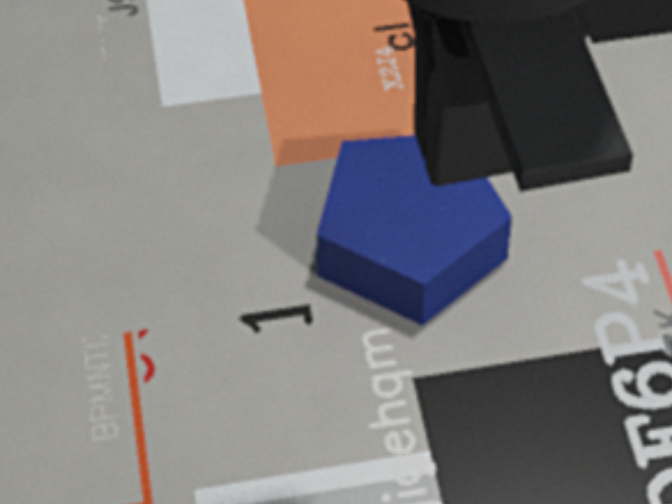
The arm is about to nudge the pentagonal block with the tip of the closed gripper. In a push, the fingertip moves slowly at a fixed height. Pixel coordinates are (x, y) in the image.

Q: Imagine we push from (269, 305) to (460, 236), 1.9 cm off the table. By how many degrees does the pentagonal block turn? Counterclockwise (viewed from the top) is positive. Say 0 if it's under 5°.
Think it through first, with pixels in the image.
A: In the image, it goes mostly right.
The center of mass is at (409, 221). Projected to the push's height, it's at (410, 209).
The push's line passes below the center of mass.
Pushing right, below the center of mass, turns it counterclockwise.
Answer: 41
